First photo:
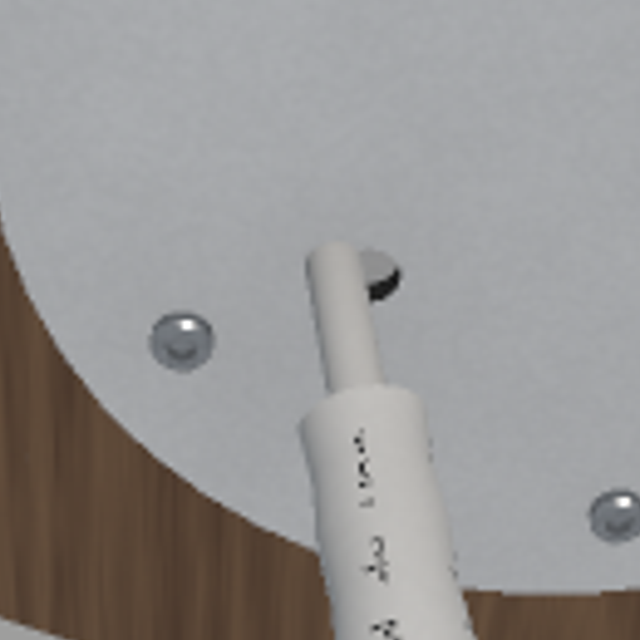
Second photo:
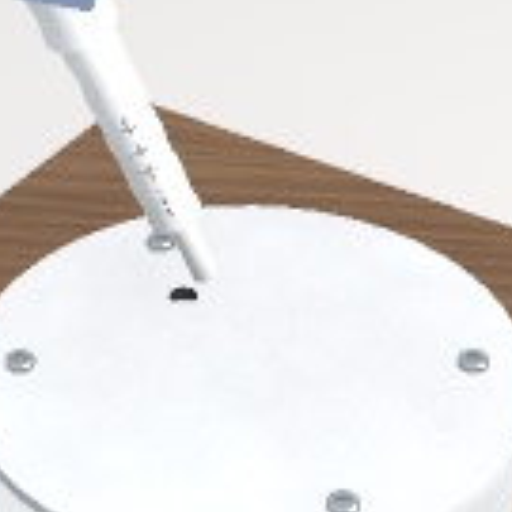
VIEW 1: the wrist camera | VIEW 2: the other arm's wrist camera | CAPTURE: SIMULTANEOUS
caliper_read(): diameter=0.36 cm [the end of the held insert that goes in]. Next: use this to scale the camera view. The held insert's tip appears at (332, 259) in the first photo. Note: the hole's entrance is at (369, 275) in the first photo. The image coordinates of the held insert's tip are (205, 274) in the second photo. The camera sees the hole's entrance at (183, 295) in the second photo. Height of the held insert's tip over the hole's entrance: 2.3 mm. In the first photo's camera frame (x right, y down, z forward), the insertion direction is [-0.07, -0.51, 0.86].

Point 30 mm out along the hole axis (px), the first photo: (379, 604)
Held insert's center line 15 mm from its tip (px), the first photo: (370, 462)
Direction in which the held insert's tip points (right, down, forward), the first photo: [-0.20, -0.75, 0.63]
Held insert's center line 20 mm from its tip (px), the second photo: (154, 174)
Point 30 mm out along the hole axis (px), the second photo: (180, 117)
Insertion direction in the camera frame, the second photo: [0.06, 0.80, 0.59]
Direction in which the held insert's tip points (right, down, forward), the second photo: [0.40, 0.68, 0.61]
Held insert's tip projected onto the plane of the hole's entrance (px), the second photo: (205, 286)
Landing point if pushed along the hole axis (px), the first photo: (332, 239)
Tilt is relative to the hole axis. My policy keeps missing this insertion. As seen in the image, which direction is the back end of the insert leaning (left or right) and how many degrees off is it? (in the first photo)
Right, 8 degrees
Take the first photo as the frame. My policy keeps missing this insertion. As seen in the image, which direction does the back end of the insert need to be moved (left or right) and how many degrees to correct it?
Left, 8 degrees
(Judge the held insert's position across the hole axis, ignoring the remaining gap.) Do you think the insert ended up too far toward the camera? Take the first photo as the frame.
Yes
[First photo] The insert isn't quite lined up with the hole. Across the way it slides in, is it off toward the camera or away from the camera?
toward
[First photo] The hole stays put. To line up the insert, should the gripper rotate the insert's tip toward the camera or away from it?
Rotate the tip 19° away from the camera.
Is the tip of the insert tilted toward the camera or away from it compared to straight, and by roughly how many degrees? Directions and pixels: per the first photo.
Toward the camera, 19°
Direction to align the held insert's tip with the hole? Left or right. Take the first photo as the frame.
Right
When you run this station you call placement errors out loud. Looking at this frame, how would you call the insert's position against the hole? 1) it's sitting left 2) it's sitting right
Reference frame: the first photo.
1
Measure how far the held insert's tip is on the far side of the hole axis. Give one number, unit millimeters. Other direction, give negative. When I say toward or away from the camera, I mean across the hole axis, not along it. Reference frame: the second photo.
2.0
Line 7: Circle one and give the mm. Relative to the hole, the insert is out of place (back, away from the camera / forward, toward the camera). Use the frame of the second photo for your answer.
Back, away from the camera, 2.0 mm
